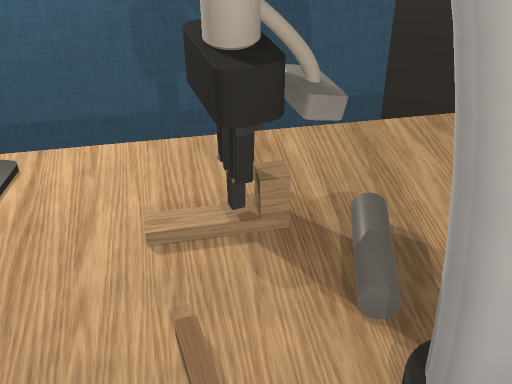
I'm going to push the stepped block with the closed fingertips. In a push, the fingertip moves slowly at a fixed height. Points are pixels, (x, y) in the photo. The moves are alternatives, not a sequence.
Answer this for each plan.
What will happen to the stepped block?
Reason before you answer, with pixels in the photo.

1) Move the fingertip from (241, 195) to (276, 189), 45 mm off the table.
Center of mass: (237, 208)
Looking along the push, its line passes 14 mm right of the center of mass.
Pushing on the right turns it counterclockwise.
Answer: It slides, and turns counterclockwise by about 10° (seen from above).

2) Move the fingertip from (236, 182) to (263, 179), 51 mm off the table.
Center of mass: (237, 208)
The line of the push goes through the center of mass.
That leaves almost no lever to turn it.
Answer: It slides along with almost no turn.

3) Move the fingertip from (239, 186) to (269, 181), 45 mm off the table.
Center of mass: (237, 208)
The line of the push goes through the center of mass.
That leaves almost no lever to turn it.
Answer: It slides along with almost no turn.

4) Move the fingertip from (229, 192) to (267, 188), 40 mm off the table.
Center of mass: (237, 208)
Looking along the push, its line passes 1 mm right of the center of mass.
That leaves almost no lever to turn it.
Answer: It slides along with almost no turn.

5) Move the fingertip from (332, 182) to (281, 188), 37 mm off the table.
Center of mass: (237, 208)
The line of the push goes through the center of mass.
That leaves almost no lever to turn it.
Answer: It slides along with almost no turn.

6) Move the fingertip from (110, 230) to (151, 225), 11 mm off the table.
Center of mass: (237, 208)
The line of the push goes through the center of mass.
That leaves almost no lever to turn it.
Answer: It slides along with almost no turn.

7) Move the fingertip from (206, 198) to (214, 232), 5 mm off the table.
Center of mass: (237, 208)
Looking along the push, its line passes 25 mm right of the center of mass.
Pushing on the right turns it counterclockwise.
Answer: It slides, and turns counterclockwise by about 35° (seen from above).

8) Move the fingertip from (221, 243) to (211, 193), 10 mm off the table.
Center of mass: (237, 208)
Looking along the push, its line passes 21 mm left of the center of mass.
Pushing on the left turns it clockwise.
Answer: It slides, and turns clockwise by about 55° (seen from above).
